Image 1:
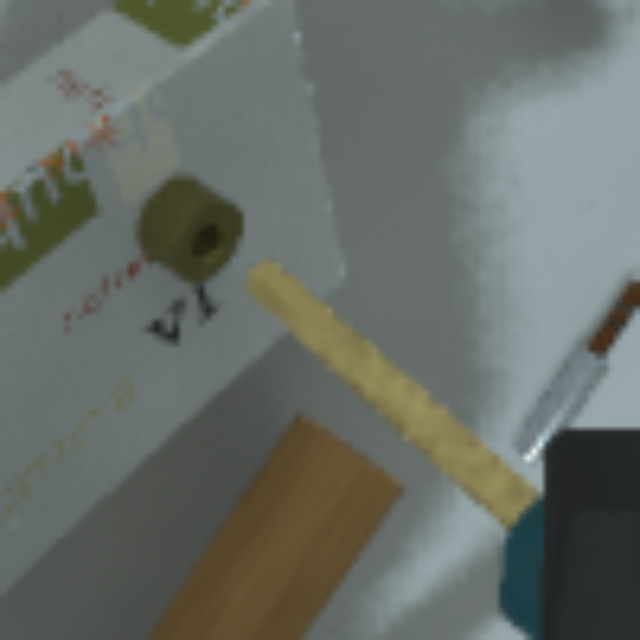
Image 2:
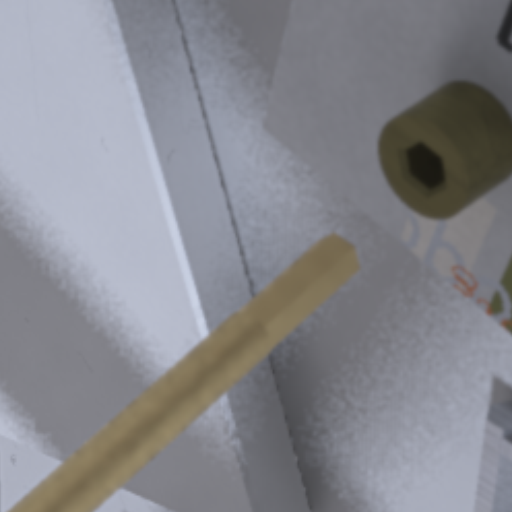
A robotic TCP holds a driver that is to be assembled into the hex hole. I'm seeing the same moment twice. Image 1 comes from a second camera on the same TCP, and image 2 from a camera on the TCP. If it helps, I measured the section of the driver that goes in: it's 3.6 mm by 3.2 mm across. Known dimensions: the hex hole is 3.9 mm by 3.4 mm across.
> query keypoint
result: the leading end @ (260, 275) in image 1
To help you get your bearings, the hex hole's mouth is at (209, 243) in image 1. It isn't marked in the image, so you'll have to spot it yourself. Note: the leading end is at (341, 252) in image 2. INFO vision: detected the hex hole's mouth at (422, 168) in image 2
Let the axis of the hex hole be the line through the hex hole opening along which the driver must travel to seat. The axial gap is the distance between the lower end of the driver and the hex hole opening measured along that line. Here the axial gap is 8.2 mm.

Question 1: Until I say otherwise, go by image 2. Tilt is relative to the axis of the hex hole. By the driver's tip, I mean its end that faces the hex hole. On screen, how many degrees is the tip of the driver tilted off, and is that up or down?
6°, up
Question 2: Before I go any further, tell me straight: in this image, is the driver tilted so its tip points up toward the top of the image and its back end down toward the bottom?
Yes
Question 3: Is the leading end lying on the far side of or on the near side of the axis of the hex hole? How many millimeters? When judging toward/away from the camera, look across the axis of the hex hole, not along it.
1.7 mm to the far side
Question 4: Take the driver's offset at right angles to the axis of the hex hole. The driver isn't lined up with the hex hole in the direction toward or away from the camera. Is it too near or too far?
Too far
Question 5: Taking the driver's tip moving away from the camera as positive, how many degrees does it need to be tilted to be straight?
-3°
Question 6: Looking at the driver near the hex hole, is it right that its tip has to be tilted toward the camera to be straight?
Yes
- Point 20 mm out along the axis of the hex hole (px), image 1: (370, 354)
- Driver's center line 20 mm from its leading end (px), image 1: (414, 413)
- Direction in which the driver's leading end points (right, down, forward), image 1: [-0.70, -0.60, 0.37]
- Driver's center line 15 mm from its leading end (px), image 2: (202, 376)
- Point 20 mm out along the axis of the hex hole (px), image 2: (214, 308)
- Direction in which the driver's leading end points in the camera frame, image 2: [0.70, -0.60, 0.37]
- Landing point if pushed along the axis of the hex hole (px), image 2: (422, 197)
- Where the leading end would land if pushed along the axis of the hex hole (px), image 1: (197, 231)
